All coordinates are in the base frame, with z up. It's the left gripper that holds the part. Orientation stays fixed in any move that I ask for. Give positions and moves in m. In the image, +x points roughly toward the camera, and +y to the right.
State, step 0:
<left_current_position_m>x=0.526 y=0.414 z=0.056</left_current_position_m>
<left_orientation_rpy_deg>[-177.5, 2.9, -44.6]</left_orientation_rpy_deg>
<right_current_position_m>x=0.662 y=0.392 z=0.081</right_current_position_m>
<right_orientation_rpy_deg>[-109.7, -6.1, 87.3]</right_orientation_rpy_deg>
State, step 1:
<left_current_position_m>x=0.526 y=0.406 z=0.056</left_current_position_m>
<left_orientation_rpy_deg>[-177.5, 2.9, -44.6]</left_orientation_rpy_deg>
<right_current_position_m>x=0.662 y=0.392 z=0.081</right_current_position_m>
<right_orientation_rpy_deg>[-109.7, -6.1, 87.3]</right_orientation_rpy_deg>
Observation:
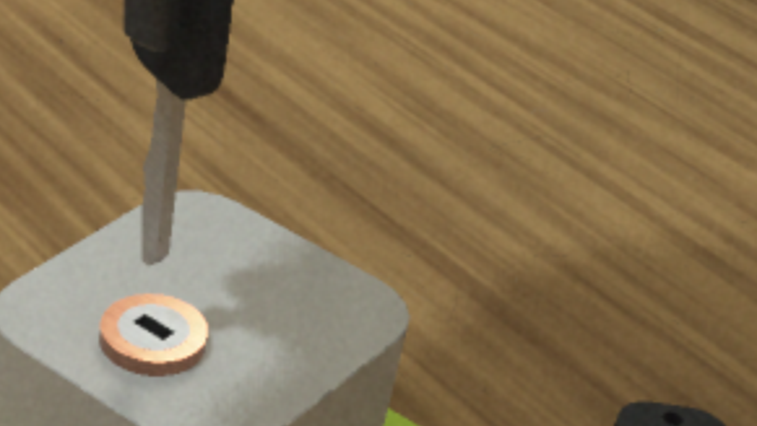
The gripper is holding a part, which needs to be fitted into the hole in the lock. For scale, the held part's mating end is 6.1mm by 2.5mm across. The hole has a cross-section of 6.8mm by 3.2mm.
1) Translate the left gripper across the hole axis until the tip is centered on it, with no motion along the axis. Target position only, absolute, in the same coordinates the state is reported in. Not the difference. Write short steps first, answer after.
Now at x=0.526 y=0.406 z=0.056
Move by x=0.002 y=0.001 z=0.000
x: 0.526 + 0.002 = 0.528
y: 0.406 + 0.001 = 0.407
z: 0.056 + 0.000 = 0.056
Final answer: x=0.528 y=0.407 z=0.056
